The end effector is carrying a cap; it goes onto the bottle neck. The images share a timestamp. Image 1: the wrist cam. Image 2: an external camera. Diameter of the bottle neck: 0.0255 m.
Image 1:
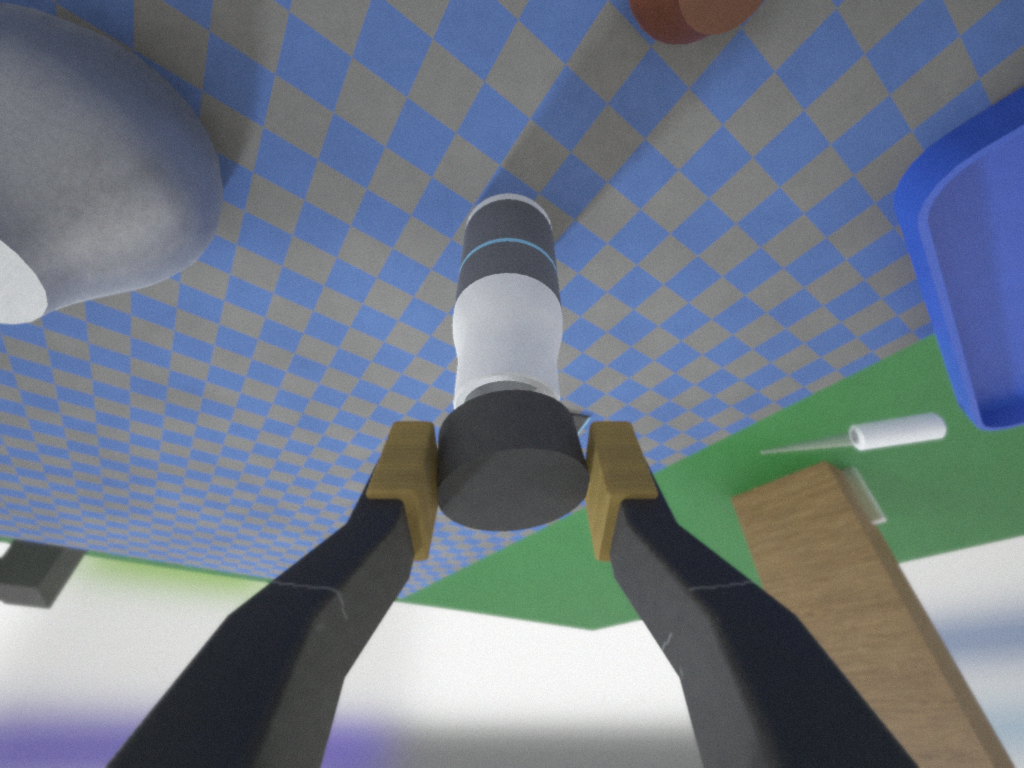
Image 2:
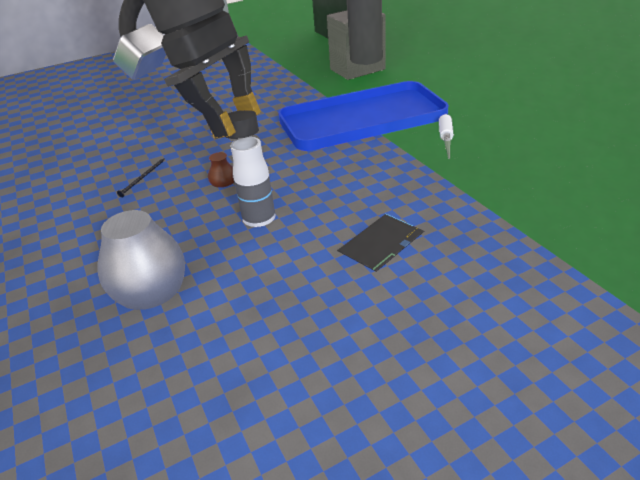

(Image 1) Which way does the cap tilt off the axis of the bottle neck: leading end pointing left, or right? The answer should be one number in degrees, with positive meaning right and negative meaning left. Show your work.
Leading end at (507, 436)
10 mm back along its center line: (512, 475)
If it were straight, that would be at (506, 478)
The difference has a component of 5.4 px right
At about 4.92 px/mm, that's 5.4 / 4.92 = 1.1 mm
Its tail end leans asin(1.1 / 10) = 6° that way, so its leading end points left
Final answer: -6
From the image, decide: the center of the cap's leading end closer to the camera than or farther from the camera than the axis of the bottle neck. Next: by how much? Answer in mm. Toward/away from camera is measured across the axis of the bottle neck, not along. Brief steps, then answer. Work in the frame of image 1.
Image 1: leading end at (507, 436), bottle neck at (507, 409)
Image 2: leading end at (241, 132), bottle neck at (245, 143)
Let g be the gap along the axis, d the offset away from image 1's camera, and s the offset to the right in image 1
s ≈ 0.1 mm
In image 1 it looks 6.1 mm out along the axis: 0.8 g + 0.6 d = 6.1
In image 2 it looks 9.2 mm out along the axis: 0.89 g - 0.29 d + 0.35 s = 9.2
Solving: g = 9.5 mm, d = -2.5 mm
Final answer: 2.5 mm closer
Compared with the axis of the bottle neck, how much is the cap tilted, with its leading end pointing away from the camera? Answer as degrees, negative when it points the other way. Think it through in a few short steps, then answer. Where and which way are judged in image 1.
Leading end at (507, 436)
10 mm back along its center line: (512, 475)
If it were straight, that would be at (506, 478)
The difference has a component of 2.1 px closer to the camera
At about 2.33 px/mm, that's 2.1 / 2.33 = 0.9 mm
Its tail end leans asin(0.9 / 10) = 5° that way, so its leading end points farther from the camera
Final answer: 5
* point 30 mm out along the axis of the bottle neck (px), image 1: (505, 534)
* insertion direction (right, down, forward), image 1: [0.00, -0.76, 0.65]
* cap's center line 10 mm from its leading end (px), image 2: (239, 121)
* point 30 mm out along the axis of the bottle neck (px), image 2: (239, 110)
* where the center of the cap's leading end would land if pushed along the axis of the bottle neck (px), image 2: (243, 142)
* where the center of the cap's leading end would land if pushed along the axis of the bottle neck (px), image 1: (507, 402)
